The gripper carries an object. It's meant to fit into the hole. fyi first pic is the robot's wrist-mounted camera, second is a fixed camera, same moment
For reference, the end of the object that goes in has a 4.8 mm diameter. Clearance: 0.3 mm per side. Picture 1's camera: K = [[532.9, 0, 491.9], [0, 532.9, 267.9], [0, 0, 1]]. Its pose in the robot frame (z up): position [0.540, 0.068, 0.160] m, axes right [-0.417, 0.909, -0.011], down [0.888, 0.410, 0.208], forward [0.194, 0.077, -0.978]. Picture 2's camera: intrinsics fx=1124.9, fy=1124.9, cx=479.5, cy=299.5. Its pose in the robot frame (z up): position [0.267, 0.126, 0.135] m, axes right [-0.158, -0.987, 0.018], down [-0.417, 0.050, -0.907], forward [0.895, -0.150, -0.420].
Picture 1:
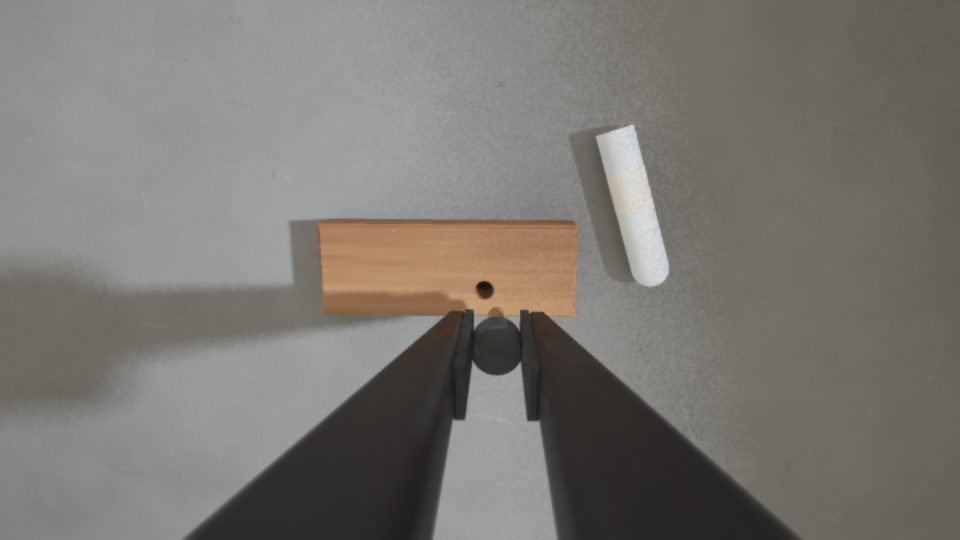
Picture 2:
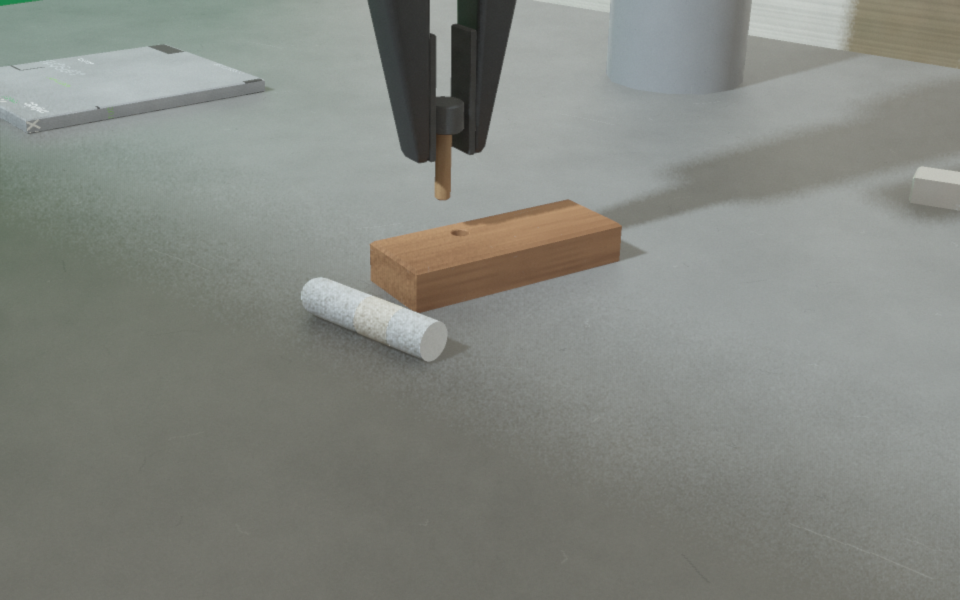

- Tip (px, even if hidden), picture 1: (496, 315)
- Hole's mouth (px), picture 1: (484, 290)
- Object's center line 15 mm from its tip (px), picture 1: (496, 331)
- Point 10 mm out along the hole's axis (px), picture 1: (483, 299)
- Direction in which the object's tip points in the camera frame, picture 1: [0.01, -0.18, 0.98]
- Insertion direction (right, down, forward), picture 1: [0.01, -0.21, 0.98]
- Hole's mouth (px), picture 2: (460, 232)
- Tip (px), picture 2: (442, 198)
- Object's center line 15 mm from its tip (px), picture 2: (443, 149)
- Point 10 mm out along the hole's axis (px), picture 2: (460, 200)
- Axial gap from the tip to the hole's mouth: 10 mm
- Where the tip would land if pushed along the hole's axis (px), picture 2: (442, 230)
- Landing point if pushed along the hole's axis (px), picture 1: (496, 304)

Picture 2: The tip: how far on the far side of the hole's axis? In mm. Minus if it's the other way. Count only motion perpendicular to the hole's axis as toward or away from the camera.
2

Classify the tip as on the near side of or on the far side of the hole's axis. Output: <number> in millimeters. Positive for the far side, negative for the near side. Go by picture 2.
2

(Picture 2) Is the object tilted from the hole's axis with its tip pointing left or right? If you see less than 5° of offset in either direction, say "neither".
neither
